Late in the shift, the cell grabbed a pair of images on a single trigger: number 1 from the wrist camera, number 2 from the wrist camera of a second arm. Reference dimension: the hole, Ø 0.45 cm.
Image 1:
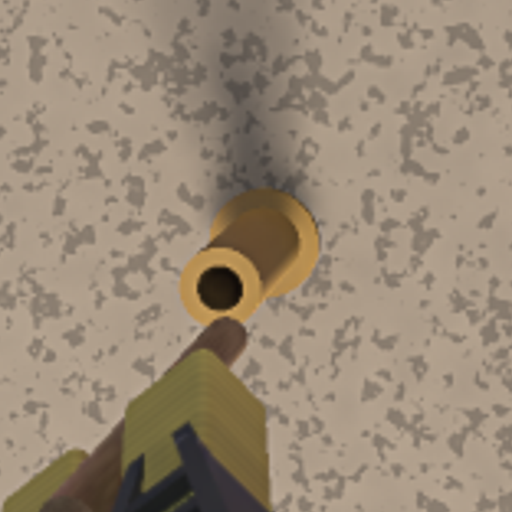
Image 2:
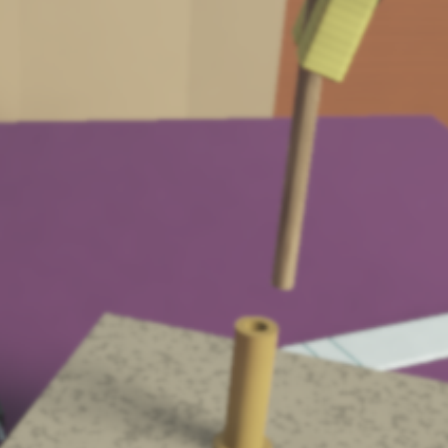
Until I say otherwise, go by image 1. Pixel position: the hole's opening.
(219, 288)

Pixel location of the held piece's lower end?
(226, 338)

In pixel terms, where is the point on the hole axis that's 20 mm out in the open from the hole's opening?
(178, 331)

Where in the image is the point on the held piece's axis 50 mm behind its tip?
(96, 491)

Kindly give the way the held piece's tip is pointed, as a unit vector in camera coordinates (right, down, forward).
[0.24, -0.23, 0.94]

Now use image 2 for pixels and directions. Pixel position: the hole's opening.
(256, 326)

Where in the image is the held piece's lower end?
(281, 284)

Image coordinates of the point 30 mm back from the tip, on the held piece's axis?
(303, 119)

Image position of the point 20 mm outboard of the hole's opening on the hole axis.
(268, 225)

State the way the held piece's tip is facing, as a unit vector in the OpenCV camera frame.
[-0.08, 0.79, 0.61]

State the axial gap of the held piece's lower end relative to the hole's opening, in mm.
9 mm

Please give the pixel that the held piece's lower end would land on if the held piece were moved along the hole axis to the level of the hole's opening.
(276, 328)

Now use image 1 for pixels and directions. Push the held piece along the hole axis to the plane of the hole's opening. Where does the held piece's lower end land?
(242, 318)

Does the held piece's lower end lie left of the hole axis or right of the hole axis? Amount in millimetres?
right, 2 mm

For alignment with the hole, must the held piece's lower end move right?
no

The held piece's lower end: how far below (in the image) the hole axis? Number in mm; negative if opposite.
3

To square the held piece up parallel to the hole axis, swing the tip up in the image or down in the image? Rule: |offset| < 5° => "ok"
ok
